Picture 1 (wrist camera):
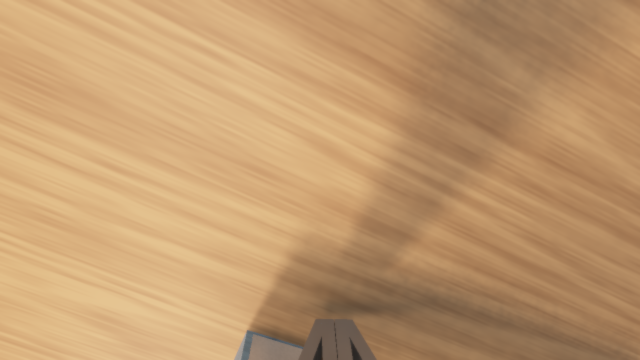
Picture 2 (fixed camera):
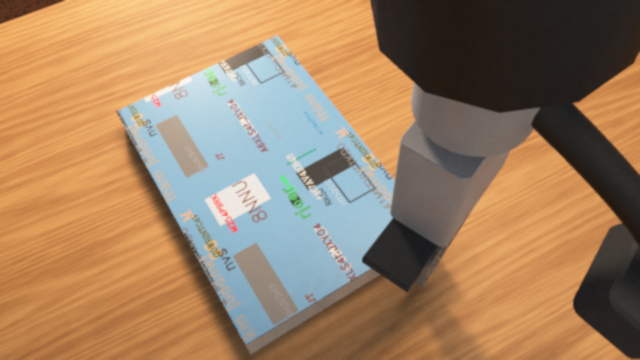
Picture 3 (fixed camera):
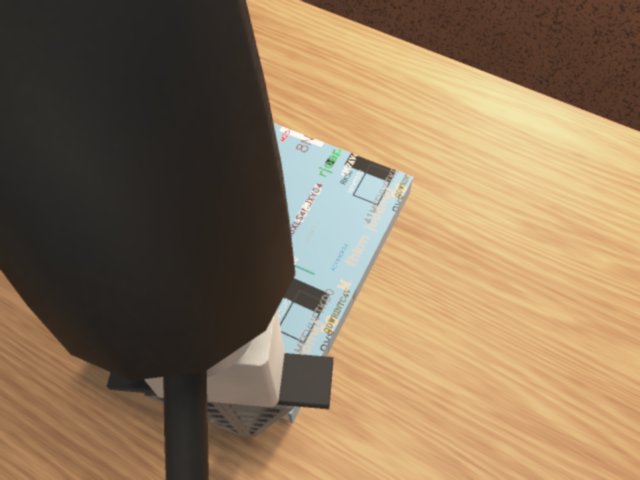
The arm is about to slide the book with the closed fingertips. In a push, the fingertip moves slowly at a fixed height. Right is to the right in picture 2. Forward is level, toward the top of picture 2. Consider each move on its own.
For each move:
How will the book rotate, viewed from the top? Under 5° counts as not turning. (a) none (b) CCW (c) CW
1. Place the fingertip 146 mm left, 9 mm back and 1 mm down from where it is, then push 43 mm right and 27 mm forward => b
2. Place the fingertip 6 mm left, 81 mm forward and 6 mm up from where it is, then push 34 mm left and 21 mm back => c
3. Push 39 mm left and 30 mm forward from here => a
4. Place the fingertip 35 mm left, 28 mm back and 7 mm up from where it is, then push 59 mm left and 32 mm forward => c
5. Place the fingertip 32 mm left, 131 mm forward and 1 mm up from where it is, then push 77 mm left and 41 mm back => b
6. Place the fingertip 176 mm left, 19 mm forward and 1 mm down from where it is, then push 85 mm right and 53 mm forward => a
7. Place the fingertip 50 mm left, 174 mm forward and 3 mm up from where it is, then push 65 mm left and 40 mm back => b
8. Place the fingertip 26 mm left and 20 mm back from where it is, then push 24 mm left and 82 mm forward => b
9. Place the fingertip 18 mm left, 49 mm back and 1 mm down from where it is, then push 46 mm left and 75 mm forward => a
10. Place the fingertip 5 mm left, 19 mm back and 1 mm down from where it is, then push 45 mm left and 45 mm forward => a
